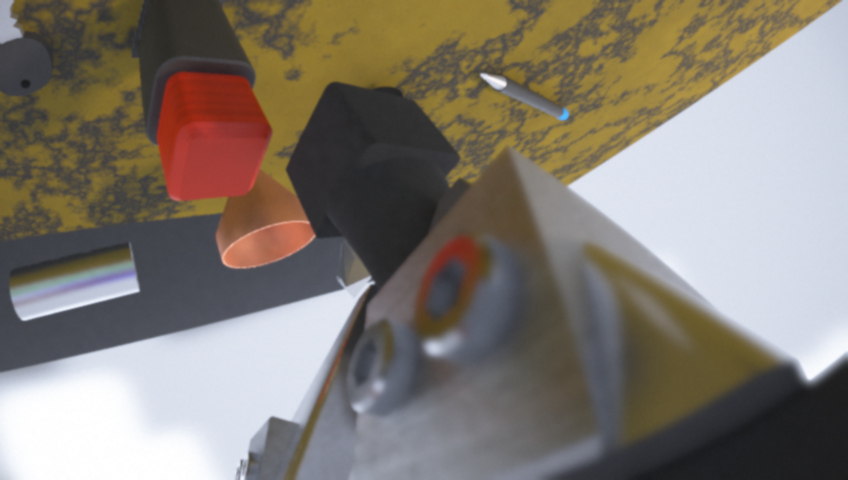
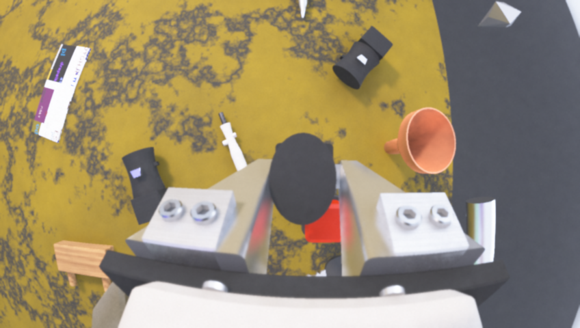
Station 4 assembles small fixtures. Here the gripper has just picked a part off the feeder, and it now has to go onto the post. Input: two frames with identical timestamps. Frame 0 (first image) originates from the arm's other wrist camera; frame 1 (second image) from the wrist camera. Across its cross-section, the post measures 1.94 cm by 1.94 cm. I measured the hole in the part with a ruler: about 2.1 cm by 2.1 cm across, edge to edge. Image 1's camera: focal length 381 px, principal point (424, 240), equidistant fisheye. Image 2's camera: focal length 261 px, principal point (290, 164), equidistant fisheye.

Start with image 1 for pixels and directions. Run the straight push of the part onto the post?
Not yet. Swing the part's back end 3 deg right and 2 deg away from the camera, pivoting on its leading end. Shift the part 26.5 mm left and 9.6 mm towards the camera. Then push it straight on.
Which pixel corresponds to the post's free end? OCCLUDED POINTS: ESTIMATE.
(221, 169)
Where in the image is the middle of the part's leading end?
(351, 134)
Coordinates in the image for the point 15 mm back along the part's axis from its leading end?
(382, 183)
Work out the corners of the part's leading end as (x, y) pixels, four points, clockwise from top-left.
(328, 78), (418, 100), (367, 175), (282, 172)
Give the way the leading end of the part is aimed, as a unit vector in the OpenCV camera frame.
[-0.50, -0.78, 0.38]
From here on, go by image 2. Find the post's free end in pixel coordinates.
(325, 224)
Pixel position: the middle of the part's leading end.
(304, 169)
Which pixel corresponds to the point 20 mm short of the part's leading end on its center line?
(303, 172)
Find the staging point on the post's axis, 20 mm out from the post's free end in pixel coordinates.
(328, 234)
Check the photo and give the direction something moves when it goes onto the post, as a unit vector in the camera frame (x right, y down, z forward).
[0.07, 0.03, 1.00]
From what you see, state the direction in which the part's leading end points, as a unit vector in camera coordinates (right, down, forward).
[0.07, -0.04, 1.00]
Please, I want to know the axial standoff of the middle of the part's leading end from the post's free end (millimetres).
0.9 mm
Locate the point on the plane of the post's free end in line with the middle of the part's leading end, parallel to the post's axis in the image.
(304, 169)
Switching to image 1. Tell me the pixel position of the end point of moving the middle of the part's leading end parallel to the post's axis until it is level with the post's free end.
(349, 131)
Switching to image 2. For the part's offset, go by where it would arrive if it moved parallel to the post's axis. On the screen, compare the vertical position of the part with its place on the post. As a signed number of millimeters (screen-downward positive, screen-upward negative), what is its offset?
-26.3 mm
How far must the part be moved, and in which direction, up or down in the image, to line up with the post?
26.3 mm down
